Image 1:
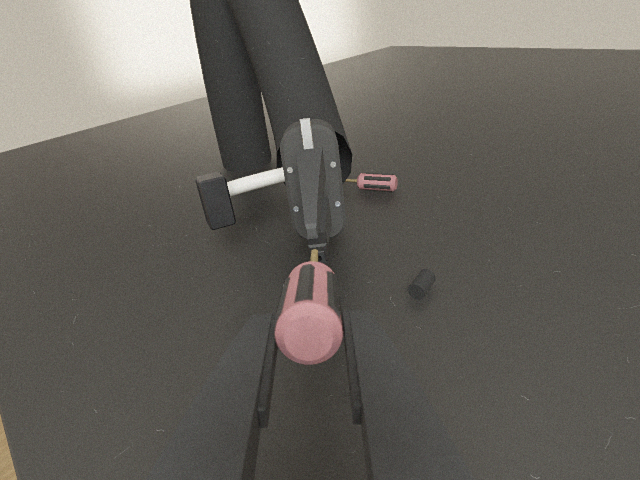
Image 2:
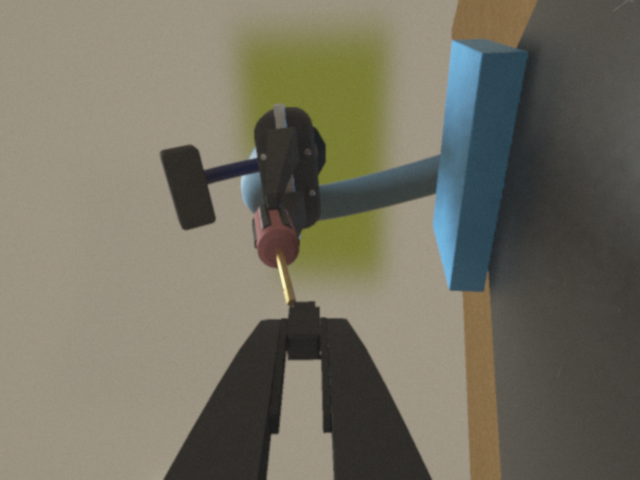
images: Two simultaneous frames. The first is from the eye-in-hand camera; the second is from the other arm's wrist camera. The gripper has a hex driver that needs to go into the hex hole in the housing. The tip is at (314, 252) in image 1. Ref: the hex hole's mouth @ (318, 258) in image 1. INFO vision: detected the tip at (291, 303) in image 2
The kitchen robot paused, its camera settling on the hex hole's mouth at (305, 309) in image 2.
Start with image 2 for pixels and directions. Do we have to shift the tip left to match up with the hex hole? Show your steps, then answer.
Tip at (291, 303), hex hole at (305, 309)
Gap along the axis ≈ 2.0 mm
Pushed straight in, it lands at (291, 306)
Its miss has a component of 13.7 px left
Scale that way ≈ 2.69 px/mm
Offset = 13.7 / 2.69 = 5.1 mm
Answer: No
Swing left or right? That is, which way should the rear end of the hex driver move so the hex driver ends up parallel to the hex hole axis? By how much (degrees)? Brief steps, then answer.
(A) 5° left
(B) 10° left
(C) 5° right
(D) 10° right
Tip at (291, 303)
50 mm back along its center line: (278, 250)
If it were straight, that would be at (296, 249)
The difference has a component of 17.6 px left
At about 2.07 px/mm, that's 17.6 / 2.07 = 8.5 mm
Its rear end leans asin(8.5 / 50) = 10° that way, so its tip points right
Answer: D
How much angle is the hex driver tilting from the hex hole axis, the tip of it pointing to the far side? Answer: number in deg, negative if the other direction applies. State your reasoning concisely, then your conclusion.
Tip at (291, 303)
50 mm back along its center line: (278, 250)
If it were straight, that would be at (296, 249)
The difference has a component of 1.6 px to the far side
At about 1.88 px/mm, that's 1.6 / 1.88 = 0.9 mm
Its rear end leans asin(0.9 / 50) = 1° that way, so its tip points to the near side
Answer: -1
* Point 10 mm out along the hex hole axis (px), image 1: (318, 267)
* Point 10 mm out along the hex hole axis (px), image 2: (305, 295)
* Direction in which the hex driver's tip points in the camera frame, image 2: [0.19, 0.37, -0.91]
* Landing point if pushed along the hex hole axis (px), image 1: (314, 250)
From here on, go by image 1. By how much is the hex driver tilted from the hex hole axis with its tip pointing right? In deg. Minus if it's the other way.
1
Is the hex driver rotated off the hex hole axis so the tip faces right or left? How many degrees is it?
Right, 1°
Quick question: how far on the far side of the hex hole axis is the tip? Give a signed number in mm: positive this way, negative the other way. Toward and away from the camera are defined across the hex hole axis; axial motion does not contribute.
-4.8
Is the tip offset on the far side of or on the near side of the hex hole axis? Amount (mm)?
Near side, 4.8 mm
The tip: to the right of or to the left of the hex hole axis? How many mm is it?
Left, 2.0 mm
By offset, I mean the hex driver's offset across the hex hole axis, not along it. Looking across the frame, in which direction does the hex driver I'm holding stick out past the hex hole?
To the left.
